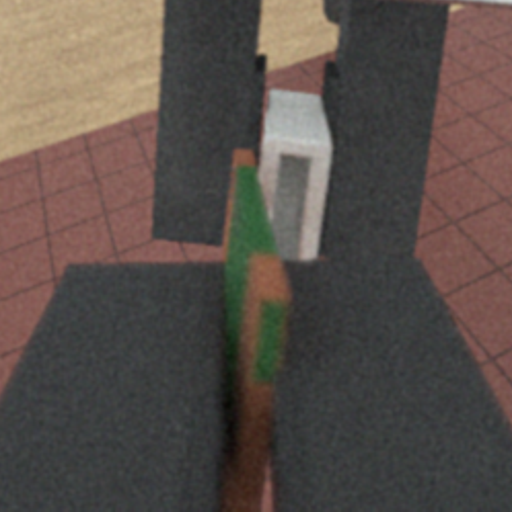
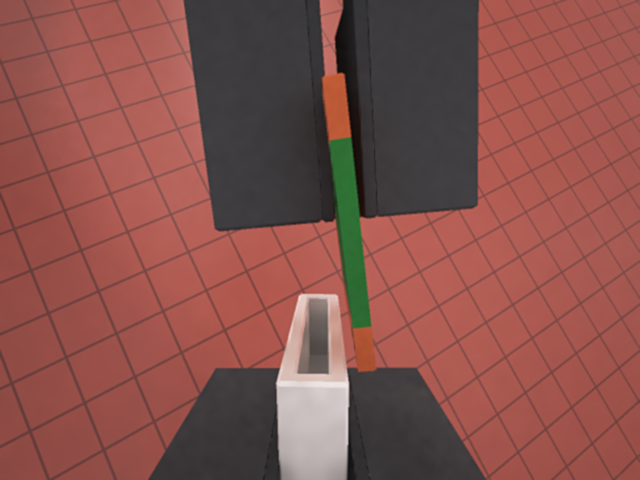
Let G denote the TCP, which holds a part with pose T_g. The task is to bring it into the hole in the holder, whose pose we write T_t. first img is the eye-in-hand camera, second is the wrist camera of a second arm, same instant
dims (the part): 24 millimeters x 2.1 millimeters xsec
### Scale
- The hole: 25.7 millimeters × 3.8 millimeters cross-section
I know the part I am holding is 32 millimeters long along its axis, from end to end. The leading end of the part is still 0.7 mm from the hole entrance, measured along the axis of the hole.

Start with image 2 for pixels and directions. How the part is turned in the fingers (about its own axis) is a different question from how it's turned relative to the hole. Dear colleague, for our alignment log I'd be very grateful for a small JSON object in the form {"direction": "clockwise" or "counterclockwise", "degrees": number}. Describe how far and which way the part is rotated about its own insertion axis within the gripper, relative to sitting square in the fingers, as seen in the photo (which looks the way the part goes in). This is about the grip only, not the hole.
{"direction": "clockwise", "degrees": 7}

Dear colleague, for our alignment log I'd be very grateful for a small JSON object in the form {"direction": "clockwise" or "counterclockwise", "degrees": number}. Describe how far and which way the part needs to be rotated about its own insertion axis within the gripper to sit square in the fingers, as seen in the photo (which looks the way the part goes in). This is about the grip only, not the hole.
{"direction": "counterclockwise", "degrees": 7}

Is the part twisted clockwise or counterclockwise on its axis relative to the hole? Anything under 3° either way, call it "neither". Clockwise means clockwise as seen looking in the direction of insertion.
neither

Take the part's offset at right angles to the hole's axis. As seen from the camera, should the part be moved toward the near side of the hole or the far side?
far

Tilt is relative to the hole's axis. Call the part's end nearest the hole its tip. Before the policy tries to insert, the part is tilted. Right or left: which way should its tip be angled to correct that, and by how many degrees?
Left, 7 degrees

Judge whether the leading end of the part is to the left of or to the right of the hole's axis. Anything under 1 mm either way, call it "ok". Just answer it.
right

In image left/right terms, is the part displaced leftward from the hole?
No

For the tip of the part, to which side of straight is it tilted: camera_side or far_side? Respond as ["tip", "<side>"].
["tip", "far_side"]
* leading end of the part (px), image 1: (231, 244)
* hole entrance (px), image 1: (282, 256)
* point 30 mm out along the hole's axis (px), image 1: (280, 464)
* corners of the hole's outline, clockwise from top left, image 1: (280, 155), (312, 159), (285, 352), (254, 348)
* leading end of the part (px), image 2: (356, 323)
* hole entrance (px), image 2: (316, 324)
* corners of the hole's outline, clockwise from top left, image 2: (308, 297), (327, 297), (329, 372), (296, 371)
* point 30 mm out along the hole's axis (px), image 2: (314, 128)
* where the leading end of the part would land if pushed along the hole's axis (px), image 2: (356, 328)
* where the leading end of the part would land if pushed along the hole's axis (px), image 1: (232, 241)

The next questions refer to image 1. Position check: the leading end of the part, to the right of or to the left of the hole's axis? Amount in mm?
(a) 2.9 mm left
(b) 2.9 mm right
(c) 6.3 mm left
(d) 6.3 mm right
c

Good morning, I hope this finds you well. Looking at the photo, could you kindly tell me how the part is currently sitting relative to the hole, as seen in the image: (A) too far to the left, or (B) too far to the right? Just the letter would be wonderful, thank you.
A
